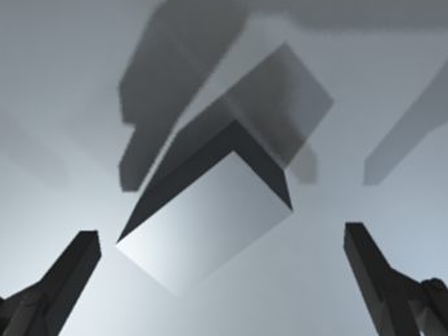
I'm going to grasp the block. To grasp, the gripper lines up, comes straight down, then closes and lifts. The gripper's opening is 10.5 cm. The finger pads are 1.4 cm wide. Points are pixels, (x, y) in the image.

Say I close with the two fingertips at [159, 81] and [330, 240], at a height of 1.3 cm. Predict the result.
It's held firmly, and lifts cleanly.
